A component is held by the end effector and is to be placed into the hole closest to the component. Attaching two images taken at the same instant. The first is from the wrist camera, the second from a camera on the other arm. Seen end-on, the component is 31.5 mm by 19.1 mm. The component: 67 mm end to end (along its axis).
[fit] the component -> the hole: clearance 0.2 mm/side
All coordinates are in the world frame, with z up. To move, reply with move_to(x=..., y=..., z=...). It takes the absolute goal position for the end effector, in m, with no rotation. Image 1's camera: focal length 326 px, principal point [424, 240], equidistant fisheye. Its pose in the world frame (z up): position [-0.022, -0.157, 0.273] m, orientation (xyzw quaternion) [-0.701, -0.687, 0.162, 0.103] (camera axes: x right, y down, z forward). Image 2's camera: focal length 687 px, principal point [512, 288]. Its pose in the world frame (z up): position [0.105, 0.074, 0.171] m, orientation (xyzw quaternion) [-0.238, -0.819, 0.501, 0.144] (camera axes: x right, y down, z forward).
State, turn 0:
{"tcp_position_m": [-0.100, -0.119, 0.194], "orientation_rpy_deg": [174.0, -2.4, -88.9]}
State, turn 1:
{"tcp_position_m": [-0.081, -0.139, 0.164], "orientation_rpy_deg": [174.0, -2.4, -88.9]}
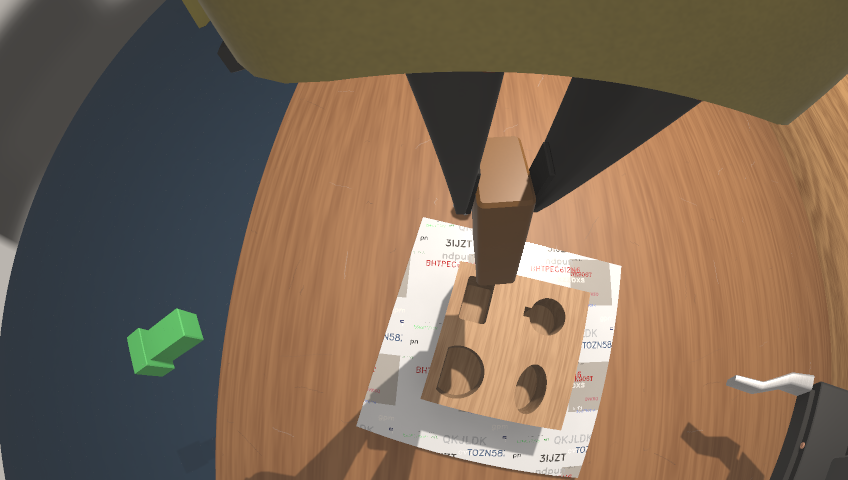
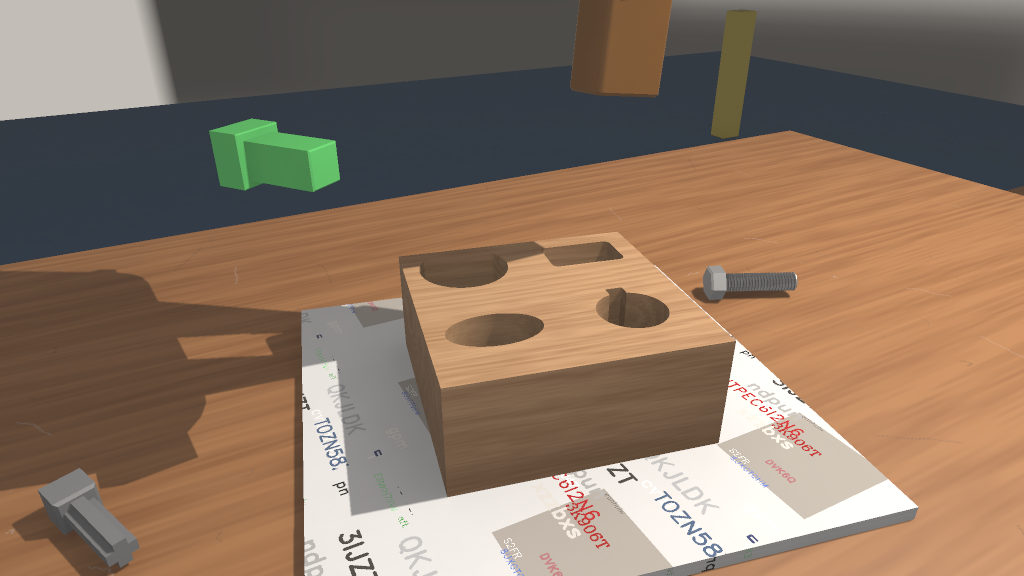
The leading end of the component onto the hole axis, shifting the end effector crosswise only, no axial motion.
move_to(x=-0.072, y=-0.143, z=0.164)
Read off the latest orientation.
[174.0, -2.4, -88.9]
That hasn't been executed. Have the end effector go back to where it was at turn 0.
move_to(x=-0.100, y=-0.119, z=0.194)
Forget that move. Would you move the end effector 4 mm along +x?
move_to(x=-0.077, y=-0.139, z=0.164)
